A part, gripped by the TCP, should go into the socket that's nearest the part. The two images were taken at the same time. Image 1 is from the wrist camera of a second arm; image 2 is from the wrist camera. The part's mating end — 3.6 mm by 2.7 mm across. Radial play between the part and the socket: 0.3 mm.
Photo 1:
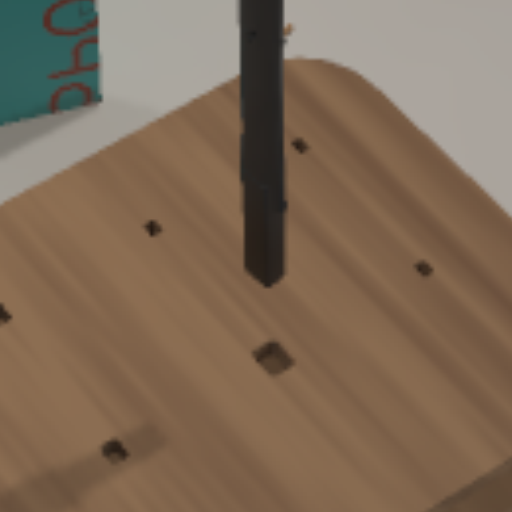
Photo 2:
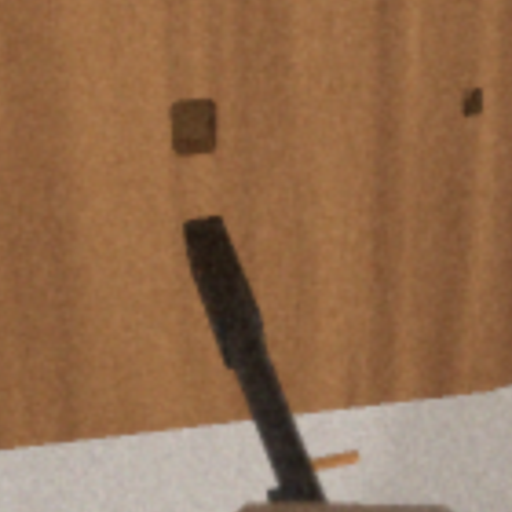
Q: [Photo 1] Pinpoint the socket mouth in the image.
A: (272, 357)
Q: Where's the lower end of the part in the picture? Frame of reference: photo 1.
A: (265, 273)
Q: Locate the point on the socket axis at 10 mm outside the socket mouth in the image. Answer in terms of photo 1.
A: (276, 299)
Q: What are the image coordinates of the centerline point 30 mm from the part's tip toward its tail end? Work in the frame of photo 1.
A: (261, 48)
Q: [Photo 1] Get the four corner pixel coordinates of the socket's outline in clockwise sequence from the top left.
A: (249, 352), (273, 338), (296, 363), (272, 377)
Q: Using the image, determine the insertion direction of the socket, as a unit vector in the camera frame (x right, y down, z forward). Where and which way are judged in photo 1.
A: [0.03, 0.50, 0.87]
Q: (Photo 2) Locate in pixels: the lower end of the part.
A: (205, 242)
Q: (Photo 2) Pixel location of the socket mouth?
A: (193, 127)
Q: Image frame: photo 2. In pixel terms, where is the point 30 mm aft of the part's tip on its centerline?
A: (292, 469)
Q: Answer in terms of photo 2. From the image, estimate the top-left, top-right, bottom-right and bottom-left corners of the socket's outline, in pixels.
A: (170, 102), (214, 98), (216, 152), (173, 157)
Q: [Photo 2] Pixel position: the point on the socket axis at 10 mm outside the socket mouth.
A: (219, 188)
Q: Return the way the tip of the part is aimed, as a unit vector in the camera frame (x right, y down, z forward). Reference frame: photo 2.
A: [-0.22, -0.58, 0.78]
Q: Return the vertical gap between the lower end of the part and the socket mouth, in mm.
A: 16.4 mm
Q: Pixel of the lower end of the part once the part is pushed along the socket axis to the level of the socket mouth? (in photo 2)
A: (163, 138)
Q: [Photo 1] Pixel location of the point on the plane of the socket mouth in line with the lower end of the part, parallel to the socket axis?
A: (260, 371)
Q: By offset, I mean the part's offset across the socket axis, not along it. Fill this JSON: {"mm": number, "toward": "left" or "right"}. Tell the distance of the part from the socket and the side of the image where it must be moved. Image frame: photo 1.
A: {"mm": 1.3, "toward": "right"}
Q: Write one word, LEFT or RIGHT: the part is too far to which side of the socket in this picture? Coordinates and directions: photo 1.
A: LEFT
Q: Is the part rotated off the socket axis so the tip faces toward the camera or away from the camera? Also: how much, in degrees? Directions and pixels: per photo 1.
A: toward, 1 deg
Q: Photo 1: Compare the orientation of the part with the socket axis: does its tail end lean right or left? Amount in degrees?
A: left, 3 deg
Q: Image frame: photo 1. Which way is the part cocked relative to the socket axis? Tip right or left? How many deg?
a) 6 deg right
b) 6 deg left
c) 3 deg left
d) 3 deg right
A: d
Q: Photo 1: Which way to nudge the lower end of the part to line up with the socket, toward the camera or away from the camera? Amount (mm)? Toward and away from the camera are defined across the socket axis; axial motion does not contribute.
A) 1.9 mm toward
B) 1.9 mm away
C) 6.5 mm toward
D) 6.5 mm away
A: B
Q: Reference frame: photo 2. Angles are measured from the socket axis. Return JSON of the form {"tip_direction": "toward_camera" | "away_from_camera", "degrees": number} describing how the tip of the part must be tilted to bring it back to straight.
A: {"tip_direction": "toward_camera", "degrees": 3}
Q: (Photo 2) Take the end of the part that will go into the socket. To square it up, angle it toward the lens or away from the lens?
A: Toward the lens
